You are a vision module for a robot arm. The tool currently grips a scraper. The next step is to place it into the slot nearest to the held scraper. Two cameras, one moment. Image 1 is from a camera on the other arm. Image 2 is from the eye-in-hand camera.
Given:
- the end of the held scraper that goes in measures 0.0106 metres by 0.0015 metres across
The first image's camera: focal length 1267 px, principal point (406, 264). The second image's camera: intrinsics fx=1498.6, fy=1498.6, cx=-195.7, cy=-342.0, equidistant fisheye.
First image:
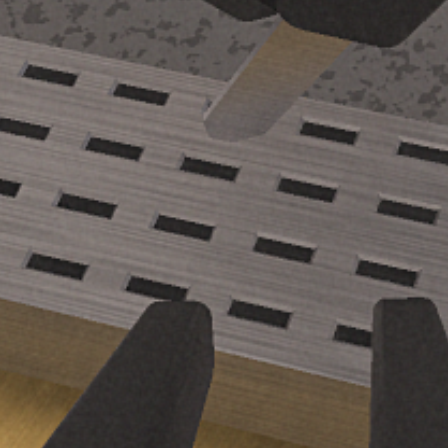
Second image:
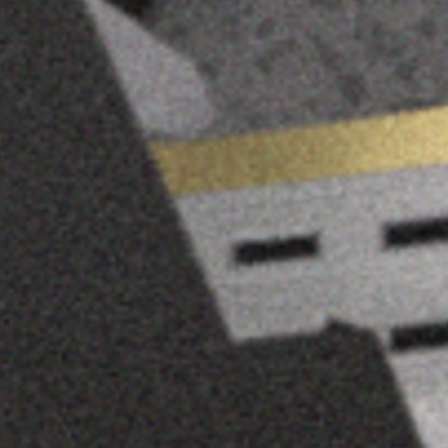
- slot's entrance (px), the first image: (258, 311)
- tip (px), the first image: (222, 138)
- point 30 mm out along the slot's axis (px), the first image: (237, 233)
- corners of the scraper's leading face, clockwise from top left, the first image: (210, 133), (234, 138), (234, 142), (209, 138)
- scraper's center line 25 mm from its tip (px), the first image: (263, 89)
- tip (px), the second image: (203, 124)
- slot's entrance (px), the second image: (274, 247)
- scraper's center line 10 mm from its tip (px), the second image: (147, 86)
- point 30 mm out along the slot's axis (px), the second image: (239, 175)
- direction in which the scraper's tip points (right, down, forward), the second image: [0.77, 0.59, 0.27]
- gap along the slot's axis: 55 mm
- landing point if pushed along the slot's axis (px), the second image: (275, 268)
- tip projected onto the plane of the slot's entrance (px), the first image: (263, 297)

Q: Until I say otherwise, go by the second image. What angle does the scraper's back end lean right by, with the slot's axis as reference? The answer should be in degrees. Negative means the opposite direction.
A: -22

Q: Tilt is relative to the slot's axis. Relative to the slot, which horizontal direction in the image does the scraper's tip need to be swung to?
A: Left

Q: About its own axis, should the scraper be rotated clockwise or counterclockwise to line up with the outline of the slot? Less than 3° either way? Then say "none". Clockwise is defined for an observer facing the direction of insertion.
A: clockwise

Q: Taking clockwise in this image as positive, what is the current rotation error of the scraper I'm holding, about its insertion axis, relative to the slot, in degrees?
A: -16°

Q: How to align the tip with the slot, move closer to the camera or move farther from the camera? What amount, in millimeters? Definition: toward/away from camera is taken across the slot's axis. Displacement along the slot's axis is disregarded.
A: 3 mm farther

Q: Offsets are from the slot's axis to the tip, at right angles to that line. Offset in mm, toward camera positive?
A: 3 mm

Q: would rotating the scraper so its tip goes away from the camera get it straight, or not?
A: yes

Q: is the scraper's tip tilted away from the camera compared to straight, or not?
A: no
